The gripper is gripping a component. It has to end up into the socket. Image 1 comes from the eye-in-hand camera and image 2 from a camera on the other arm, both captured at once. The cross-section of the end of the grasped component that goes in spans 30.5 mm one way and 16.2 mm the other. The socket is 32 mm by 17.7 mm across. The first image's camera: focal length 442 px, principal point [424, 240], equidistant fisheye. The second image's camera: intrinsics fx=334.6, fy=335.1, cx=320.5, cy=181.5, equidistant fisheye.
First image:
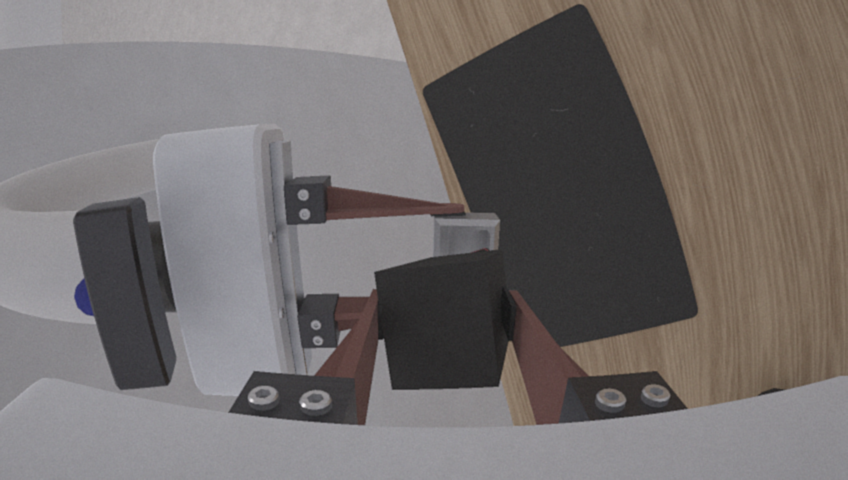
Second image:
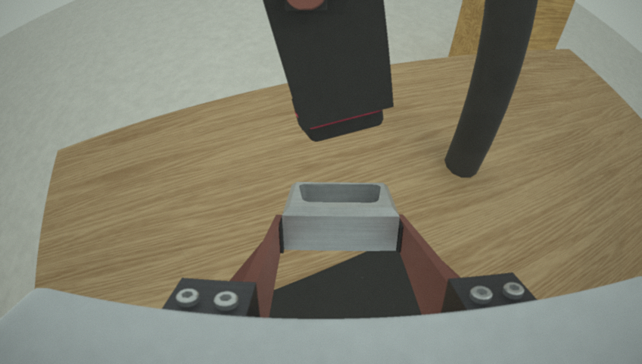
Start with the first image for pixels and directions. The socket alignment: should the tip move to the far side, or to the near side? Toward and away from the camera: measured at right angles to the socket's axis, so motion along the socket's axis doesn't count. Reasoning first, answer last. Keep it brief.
The first image: tip at [474, 289], socket at [468, 265]
The second image: tip at [343, 123], socket at [340, 192]
Let g be the gap along the axis, d the offset away from the first image's camera, and s the offset to the right in the first image
s ≈ -0.2 mm
In the first image it looks 9.4 mm out along the axis: 0.34 g + 0.94 d = 9.4
In the second image it looks 24.0 mm out along the axis: 0.92 g + 0.13 d + 0.36 s = 24.0
Solving: g = 26.1 mm, d = 0.6 mm
Answer: Near side
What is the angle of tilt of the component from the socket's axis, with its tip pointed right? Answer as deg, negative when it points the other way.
12
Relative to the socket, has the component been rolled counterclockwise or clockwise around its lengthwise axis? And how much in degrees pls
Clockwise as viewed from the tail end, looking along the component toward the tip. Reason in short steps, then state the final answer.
Across its tip, its midline runs from [470, 252] to [479, 326]
Matched to the socket, that would run from [477, 251] to [472, 326]
So it's rolled about 11° counterclockwise
Answer: 11° counterclockwise
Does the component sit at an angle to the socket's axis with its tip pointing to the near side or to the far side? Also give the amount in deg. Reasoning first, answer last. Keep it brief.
Tip at [474, 289]
50 mm back along its center line: [443, 321]
If it were straight, that would be at [494, 357]
The difference has a component of 43.1 px to the near side
At about 3.21 px/mm, that's 43.1 / 3.21 = 13.4 mm
Its tail end leans asin(13.4 / 50) = 16° that way, so its tip points to the far side
Answer: 16° to the far side
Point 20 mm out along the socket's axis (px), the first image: [473, 282]
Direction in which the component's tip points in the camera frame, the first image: [0.28, -0.06, 0.96]
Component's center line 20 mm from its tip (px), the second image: [332, 70]
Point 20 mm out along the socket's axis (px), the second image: [341, 140]
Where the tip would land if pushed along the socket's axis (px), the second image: [342, 192]
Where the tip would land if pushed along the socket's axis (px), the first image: [468, 267]
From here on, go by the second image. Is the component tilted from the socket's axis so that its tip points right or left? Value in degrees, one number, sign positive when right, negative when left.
10
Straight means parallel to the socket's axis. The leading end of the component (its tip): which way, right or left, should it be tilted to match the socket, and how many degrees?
Left, 10°
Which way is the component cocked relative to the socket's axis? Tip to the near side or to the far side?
Far side
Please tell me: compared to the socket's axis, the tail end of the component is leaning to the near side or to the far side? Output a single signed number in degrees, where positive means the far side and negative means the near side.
-17
